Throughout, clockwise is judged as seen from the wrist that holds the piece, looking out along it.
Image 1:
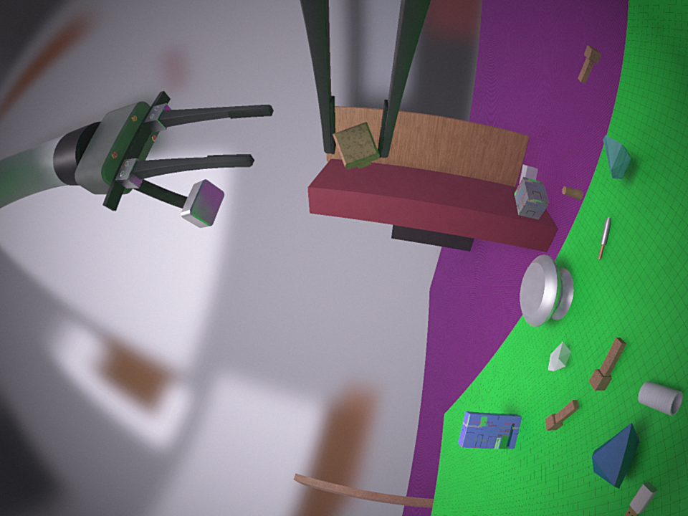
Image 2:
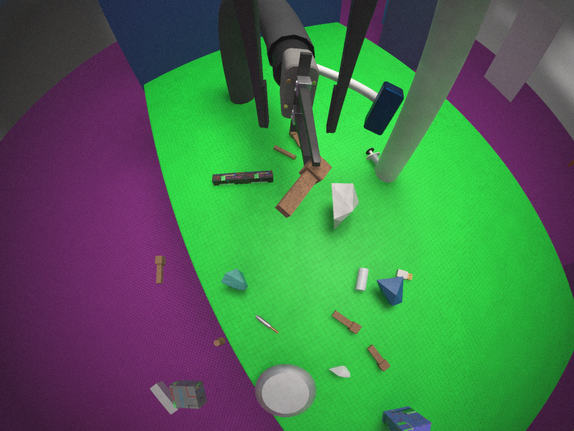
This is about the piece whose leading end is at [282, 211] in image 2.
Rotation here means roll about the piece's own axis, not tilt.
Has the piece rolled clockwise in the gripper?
No

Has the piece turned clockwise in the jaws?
No
